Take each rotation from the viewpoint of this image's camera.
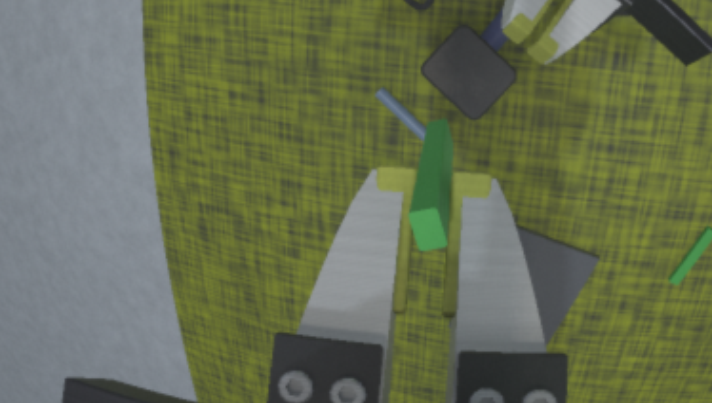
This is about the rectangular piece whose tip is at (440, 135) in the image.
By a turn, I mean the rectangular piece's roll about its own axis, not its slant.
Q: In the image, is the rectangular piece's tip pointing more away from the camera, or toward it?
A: Away
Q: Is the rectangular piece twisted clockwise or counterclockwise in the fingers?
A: Counterclockwise
